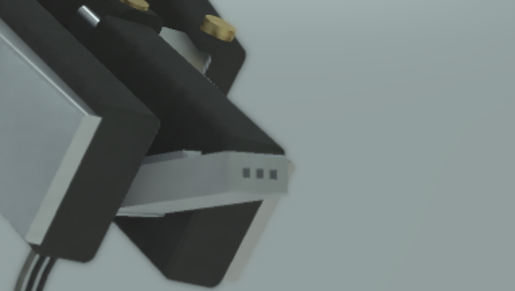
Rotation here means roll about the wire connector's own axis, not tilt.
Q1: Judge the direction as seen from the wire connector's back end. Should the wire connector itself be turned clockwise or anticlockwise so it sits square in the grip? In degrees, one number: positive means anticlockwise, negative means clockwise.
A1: 7

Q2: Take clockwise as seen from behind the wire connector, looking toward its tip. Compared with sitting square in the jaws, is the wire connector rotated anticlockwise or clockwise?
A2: clockwise
